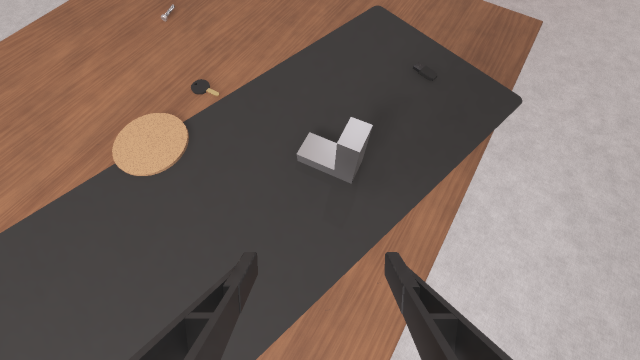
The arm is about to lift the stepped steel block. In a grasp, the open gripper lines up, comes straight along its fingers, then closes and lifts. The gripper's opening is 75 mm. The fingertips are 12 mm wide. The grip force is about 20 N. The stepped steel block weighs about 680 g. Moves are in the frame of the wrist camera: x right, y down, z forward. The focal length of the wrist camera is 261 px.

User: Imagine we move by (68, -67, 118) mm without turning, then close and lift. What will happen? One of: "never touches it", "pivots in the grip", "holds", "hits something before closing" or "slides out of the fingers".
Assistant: hits something before closing

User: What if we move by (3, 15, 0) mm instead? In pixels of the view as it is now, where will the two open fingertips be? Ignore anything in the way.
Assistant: (262, 288) and (389, 288)

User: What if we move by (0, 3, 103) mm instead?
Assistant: (282, 232) and (358, 232)

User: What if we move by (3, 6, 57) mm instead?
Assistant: (278, 248) and (371, 249)

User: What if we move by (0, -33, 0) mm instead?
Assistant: (257, 207) and (384, 207)
